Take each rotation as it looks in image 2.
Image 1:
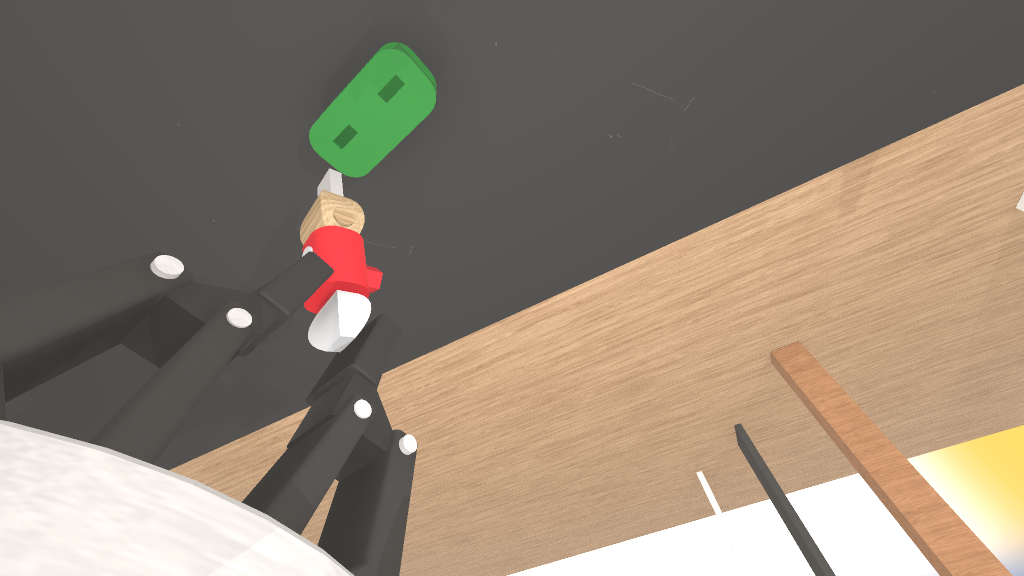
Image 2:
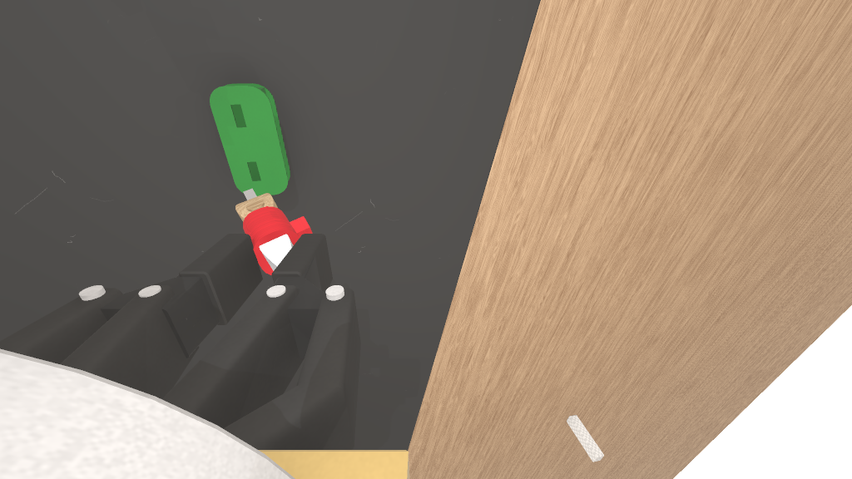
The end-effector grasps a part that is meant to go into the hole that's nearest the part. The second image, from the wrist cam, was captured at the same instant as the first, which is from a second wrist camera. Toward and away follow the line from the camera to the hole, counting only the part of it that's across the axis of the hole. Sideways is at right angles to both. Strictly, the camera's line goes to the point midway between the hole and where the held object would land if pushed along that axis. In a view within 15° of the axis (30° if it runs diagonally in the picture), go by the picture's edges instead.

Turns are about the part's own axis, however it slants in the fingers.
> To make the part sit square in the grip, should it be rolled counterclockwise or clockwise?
Clockwise
